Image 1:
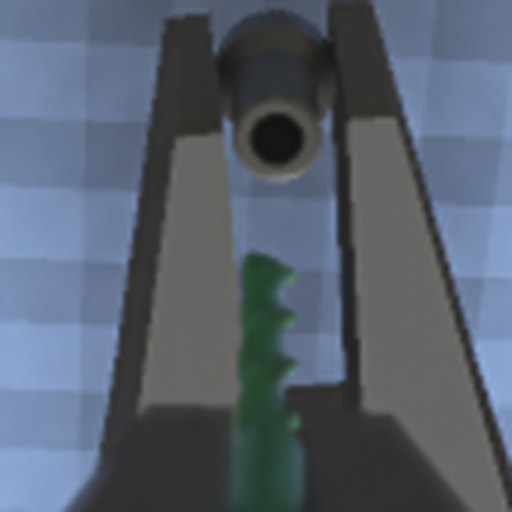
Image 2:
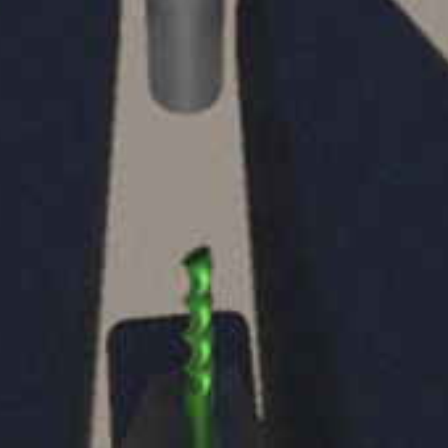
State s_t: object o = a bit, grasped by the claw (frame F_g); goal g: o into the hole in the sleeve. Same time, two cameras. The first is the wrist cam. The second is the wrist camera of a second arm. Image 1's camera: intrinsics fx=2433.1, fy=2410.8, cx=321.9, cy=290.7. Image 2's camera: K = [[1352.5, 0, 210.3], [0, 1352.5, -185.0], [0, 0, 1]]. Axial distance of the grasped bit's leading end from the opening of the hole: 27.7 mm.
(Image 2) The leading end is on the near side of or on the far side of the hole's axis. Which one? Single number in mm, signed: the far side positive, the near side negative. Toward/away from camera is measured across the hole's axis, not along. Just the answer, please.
-0.6

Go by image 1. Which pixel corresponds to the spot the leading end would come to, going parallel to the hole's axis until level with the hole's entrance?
(266, 147)

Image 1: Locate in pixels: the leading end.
(268, 268)

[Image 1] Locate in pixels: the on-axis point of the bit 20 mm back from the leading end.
(267, 380)

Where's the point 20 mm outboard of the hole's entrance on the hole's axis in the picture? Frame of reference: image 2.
(187, 209)

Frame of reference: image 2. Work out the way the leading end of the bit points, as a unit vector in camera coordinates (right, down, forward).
[0.00, -0.71, -0.70]

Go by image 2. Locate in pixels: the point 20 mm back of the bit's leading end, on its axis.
(198, 344)

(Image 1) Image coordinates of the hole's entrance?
(277, 139)

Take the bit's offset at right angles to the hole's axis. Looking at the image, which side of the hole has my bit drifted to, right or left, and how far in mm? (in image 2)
Right, 0.8 mm

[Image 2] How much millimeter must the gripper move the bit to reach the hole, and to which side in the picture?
0.8 mm to the left

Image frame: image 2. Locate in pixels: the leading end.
(196, 255)

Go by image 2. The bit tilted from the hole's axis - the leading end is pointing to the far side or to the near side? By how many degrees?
1° to the near side

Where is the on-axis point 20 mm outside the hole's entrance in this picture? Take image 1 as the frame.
(279, 221)

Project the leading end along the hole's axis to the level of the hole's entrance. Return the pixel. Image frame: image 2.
(195, 91)

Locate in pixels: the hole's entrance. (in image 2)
(186, 85)

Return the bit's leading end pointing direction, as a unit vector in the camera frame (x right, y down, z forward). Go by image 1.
[-0.02, -0.30, 0.95]
